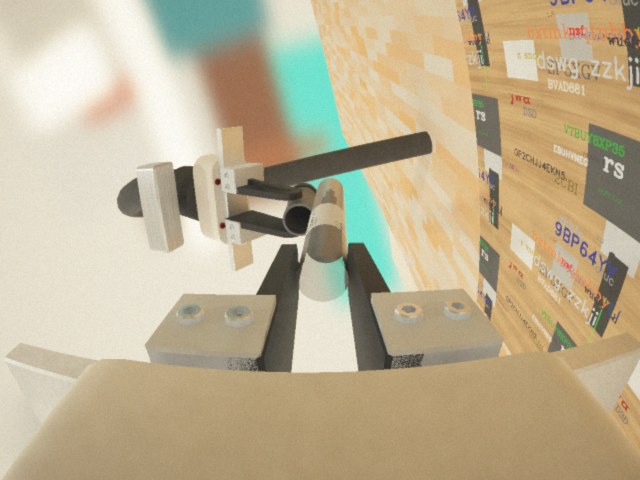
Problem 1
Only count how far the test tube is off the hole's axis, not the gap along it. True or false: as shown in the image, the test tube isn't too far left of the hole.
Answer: True
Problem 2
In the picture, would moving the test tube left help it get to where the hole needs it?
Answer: Yes
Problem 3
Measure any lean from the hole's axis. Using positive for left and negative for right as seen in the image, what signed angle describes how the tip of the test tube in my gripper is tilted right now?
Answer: -3°
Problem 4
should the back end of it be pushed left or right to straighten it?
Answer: right
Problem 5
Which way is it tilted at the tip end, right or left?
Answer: right
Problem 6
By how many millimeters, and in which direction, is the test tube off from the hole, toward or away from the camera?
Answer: 19.4 mm toward the camera
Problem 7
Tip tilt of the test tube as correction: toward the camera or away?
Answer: As correction, the tip should be tilted 2° away from the camera.
